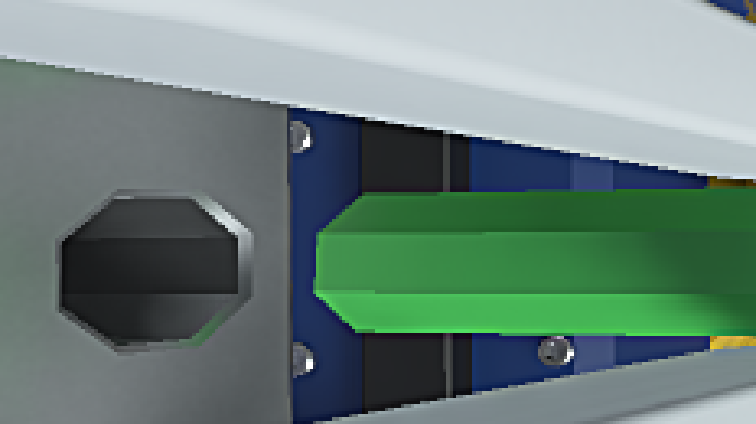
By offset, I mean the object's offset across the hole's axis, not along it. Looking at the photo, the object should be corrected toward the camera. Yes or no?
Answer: Yes
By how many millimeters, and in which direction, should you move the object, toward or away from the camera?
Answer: 4 mm toward the camera
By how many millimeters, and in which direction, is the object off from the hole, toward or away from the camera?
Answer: 4 mm away from the camera
